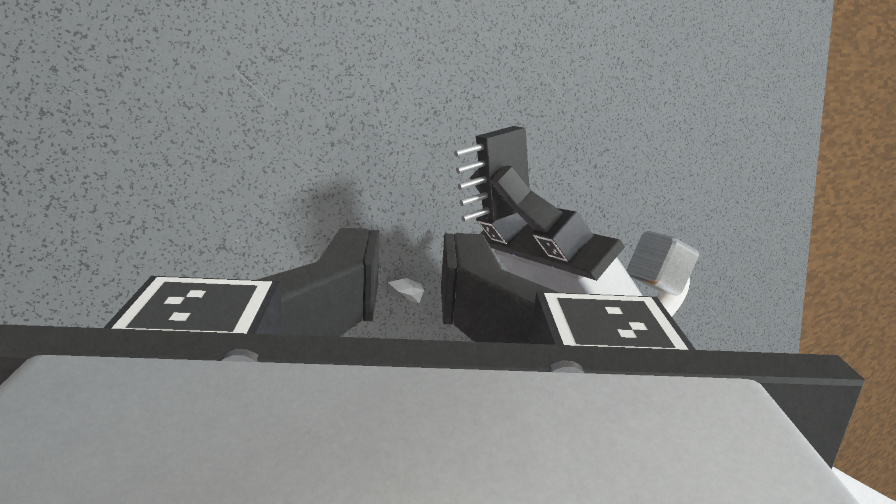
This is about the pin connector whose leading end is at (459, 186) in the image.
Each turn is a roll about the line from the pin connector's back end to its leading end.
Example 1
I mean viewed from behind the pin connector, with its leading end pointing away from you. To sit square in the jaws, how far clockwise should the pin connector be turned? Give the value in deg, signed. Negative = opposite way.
6.7

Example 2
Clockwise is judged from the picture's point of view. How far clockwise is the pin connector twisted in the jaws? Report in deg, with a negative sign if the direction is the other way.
6.7

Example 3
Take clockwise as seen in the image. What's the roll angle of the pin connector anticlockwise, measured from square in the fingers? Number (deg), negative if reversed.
-6.7

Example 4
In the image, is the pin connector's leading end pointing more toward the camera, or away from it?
Toward
